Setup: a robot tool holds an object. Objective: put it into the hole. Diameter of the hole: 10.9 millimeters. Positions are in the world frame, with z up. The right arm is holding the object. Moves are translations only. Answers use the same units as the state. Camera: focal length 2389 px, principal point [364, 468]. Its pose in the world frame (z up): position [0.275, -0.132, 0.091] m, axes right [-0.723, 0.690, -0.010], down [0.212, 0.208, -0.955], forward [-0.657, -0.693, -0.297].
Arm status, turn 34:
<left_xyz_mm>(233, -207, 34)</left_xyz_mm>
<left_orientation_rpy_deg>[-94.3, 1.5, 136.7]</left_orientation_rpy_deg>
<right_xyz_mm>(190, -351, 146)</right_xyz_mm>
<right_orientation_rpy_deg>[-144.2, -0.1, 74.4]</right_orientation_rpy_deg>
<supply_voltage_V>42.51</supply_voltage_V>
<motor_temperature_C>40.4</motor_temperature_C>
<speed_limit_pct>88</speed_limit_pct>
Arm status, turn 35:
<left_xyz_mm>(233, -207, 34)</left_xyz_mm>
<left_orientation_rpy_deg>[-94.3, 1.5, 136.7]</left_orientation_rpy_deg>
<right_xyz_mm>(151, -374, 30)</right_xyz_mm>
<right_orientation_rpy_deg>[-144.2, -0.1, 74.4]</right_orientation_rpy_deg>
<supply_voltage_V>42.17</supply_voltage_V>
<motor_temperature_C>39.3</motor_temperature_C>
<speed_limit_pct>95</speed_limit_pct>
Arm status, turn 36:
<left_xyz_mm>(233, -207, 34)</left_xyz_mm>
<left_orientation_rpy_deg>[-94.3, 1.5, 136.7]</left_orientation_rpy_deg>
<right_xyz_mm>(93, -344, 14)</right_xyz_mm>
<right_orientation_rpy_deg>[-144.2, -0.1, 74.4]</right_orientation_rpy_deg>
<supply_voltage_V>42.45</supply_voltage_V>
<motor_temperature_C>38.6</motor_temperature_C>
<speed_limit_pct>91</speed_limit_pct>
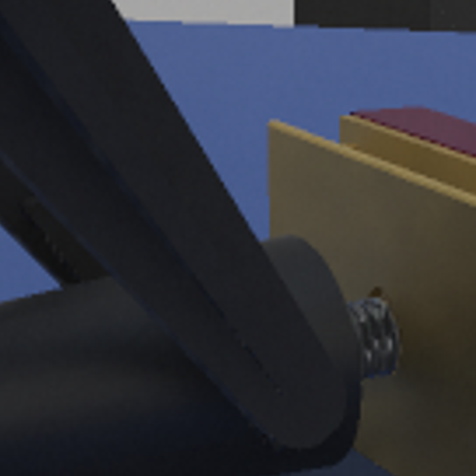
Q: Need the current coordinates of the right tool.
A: (93, -344, 14)
